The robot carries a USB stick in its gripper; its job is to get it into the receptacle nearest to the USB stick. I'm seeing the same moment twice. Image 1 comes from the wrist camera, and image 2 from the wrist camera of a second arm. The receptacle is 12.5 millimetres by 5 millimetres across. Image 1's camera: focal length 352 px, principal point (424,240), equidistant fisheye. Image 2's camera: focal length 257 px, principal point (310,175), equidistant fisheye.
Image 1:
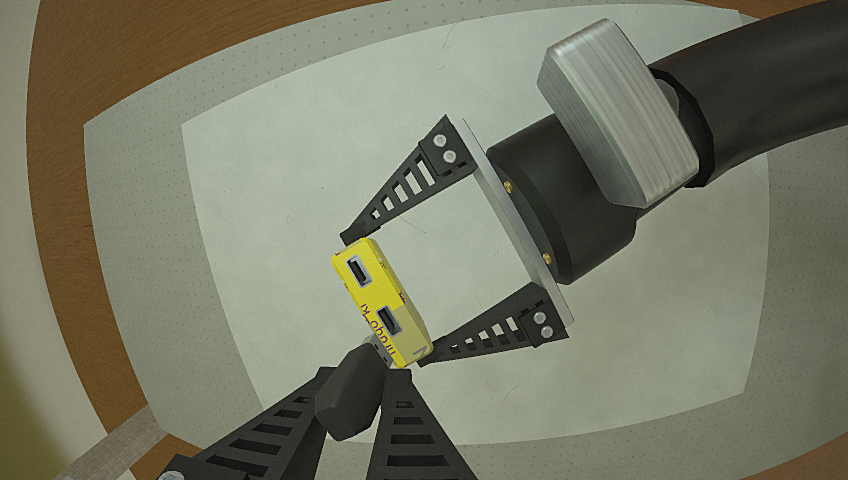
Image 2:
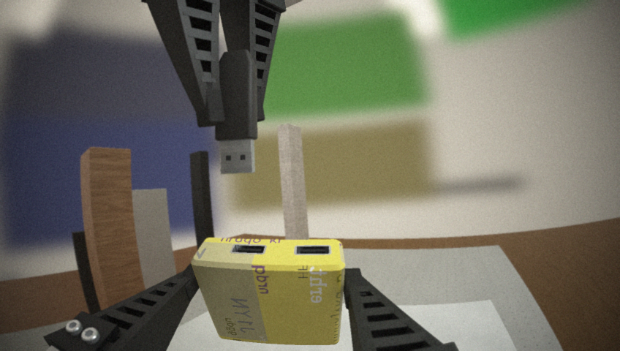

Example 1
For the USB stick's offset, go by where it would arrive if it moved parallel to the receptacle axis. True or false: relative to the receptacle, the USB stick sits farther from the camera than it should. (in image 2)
True
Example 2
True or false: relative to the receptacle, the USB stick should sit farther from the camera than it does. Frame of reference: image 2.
False
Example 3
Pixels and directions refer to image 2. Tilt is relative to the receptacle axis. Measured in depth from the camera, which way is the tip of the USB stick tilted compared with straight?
Toward the camera
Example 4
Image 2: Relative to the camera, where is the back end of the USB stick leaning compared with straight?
Away from the camera
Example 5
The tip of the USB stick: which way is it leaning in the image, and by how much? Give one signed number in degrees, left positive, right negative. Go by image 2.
4°
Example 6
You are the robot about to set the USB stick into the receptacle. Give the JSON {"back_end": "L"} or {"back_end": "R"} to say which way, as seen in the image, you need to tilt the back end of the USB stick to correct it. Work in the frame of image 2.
{"back_end": "L"}
